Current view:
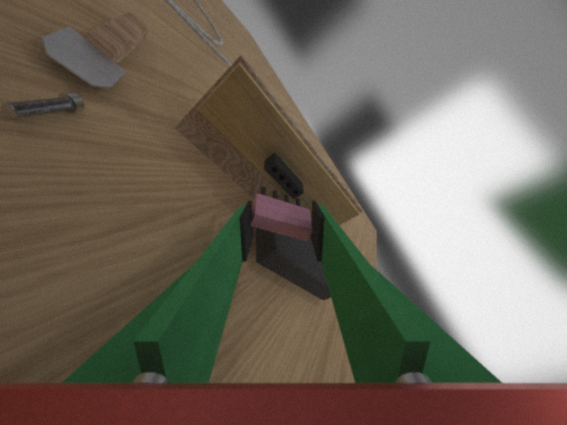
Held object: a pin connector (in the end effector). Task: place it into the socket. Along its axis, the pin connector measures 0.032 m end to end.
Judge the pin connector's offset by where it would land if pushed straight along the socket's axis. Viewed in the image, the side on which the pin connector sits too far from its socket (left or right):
Left
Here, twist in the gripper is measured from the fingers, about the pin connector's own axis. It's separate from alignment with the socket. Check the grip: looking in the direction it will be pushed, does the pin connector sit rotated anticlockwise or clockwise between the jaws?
It sits rotated clockwise between the jaws.
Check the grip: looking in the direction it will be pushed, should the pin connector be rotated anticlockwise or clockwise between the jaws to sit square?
It should be rotated anticlockwise between the jaws.
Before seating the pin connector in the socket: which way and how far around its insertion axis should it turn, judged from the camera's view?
clockwise 28°
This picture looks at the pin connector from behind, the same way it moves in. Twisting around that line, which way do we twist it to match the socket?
Clockwise.
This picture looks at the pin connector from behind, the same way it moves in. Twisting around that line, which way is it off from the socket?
Counterclockwise.
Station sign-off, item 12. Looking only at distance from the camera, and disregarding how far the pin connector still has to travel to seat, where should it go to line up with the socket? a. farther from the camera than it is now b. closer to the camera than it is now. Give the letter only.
a
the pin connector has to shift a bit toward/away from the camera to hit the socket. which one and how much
away, 2 mm
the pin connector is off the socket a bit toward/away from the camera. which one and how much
toward, 2 mm
